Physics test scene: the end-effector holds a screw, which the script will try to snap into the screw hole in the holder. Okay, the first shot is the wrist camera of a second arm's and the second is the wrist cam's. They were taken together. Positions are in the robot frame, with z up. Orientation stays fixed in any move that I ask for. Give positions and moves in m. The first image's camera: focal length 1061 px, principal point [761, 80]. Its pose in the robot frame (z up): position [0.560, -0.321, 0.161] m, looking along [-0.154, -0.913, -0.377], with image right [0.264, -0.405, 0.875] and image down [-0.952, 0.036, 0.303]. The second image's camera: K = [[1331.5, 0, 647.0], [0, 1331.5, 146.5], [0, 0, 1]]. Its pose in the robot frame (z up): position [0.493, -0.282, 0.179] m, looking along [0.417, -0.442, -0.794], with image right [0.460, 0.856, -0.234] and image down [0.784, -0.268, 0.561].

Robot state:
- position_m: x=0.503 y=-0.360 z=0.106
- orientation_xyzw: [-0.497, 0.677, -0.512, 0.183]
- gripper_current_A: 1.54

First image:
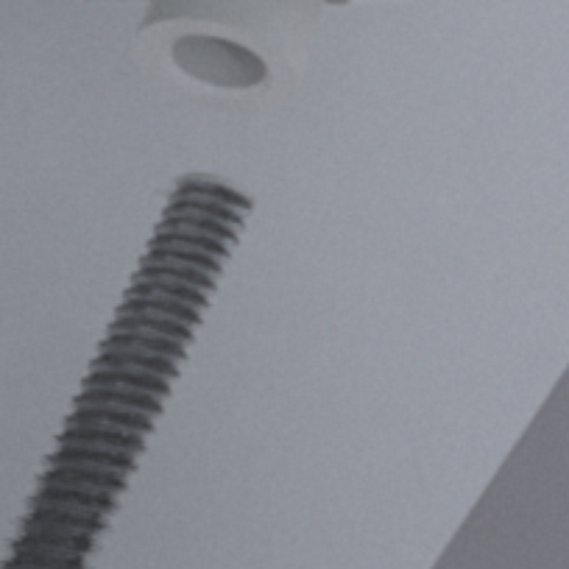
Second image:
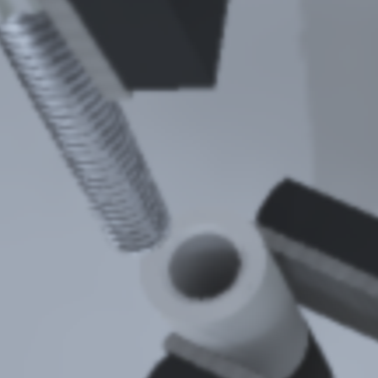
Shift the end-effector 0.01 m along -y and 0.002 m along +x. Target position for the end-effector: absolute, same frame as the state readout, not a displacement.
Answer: x=0.505 y=-0.370 z=0.106
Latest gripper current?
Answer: 1.54 A
